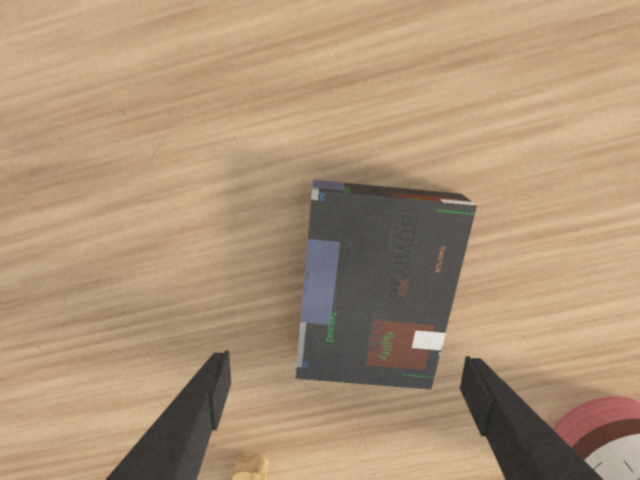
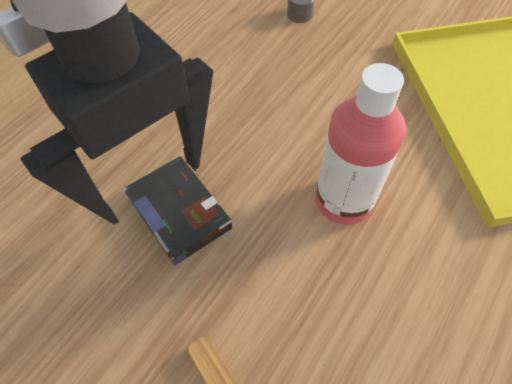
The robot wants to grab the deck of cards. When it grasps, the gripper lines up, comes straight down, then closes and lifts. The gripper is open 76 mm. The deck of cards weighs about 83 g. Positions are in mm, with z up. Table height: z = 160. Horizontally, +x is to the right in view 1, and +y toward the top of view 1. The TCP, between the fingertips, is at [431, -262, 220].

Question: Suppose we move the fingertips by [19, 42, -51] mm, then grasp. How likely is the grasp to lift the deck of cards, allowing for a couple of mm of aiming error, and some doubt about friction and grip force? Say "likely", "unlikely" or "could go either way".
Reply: likely

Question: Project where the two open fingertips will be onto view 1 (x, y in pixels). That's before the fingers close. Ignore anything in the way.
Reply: [295, 201] and [480, 205]

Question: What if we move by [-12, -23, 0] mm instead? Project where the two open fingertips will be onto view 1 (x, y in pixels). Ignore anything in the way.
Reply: [201, 421] and [418, 425]

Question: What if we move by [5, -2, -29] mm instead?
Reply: [259, 322] and [449, 326]

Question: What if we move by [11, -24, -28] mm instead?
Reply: [276, 368] and [458, 372]

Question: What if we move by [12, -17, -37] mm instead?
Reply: [280, 341] and [456, 345]

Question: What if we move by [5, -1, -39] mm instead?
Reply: [262, 306] and [443, 310]

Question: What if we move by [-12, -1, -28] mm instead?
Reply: [215, 322] and [407, 326]

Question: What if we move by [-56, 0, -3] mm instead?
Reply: [64, 361] and [291, 366]
